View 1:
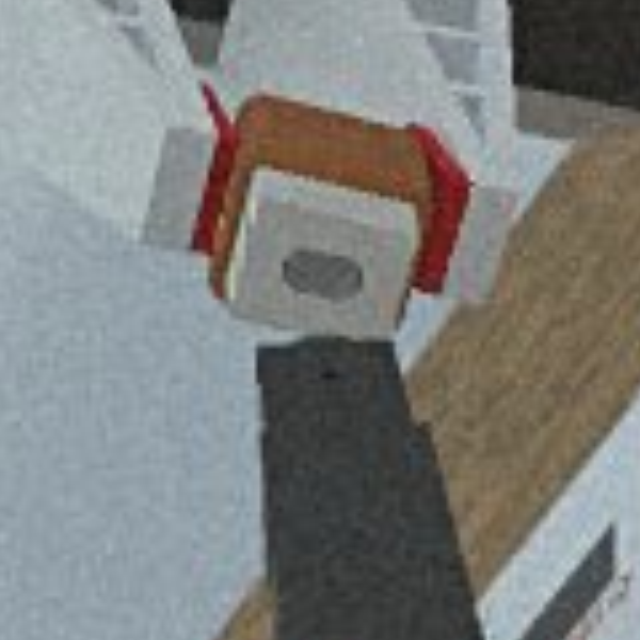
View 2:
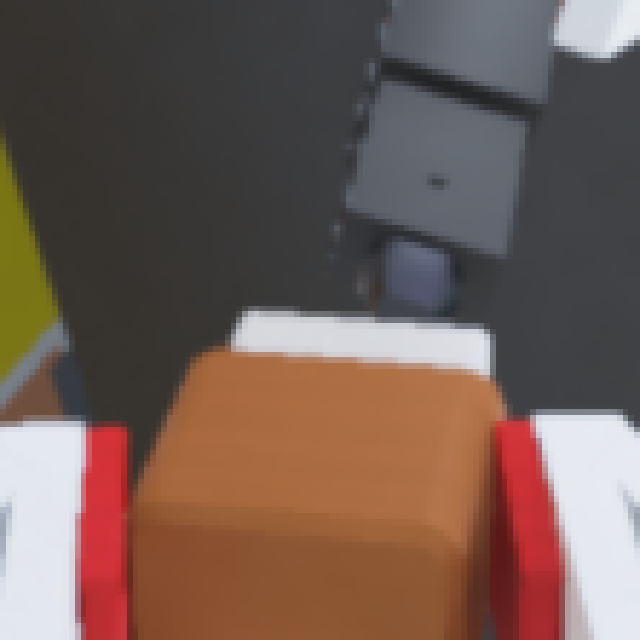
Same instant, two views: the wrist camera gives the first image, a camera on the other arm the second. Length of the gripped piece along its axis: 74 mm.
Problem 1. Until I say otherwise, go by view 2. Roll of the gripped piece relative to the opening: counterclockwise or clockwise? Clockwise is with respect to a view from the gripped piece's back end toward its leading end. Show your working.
Across its leading end, its midline runs from (375, 304) to (432, 322)
Matched to the opening, that would run from (373, 311) to (434, 315)
So it's rolled about 16° counterclockwise
Answer: Counterclockwise
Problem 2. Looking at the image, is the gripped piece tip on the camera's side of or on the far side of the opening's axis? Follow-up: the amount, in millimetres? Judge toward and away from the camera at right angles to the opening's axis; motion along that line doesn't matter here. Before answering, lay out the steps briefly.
View 2: leading end at (403, 313), opening at (365, 404)
View 1: leading end at (320, 345), opening at (322, 274)
Let g be the gap along the axis, d the offset away from view 2's camera, and s the offset to the right in view 2
s ≈ 0.5 mm
In view 2 it looks 5.8 mm out along the axis: 0.5 g - 0.87 d = 5.8
In view 1 it looks 5.3 mm out along the axis: 0.33 g + 0.94 d - 0.05 s = 5.3
Solving: g = 13.3 mm, d = 1.0 mm
Answer: Far side, 1.0 mm
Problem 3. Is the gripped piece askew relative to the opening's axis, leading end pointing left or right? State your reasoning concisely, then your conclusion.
Leading end at (403, 313)
30 mm back along its center line: (449, 110)
If it were straight, that would be at (467, 114)
The difference has a component of 18.9 px left
At about 14.9 px/mm, that's 18.9 / 14.9 = 1.3 mm
Its back end leans asin(1.3 / 30) = 2° that way, so its leading end points right
Answer: Right
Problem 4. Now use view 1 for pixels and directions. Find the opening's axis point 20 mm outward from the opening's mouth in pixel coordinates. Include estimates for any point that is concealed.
(328, 365)
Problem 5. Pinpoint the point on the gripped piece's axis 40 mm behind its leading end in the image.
(361, 573)
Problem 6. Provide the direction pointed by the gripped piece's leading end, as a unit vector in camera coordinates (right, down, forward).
[-0.08, -0.45, 0.89]
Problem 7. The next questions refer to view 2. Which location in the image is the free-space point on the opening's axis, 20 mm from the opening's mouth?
(416, 247)
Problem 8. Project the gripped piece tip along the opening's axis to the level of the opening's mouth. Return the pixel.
(369, 422)
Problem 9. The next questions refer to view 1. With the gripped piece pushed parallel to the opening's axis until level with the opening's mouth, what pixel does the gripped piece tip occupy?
(316, 286)
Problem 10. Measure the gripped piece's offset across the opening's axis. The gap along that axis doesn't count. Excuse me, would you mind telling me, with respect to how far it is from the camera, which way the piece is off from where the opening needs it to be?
Too far from the camera
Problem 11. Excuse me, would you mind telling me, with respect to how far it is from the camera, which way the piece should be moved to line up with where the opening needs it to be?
Nearer the camera
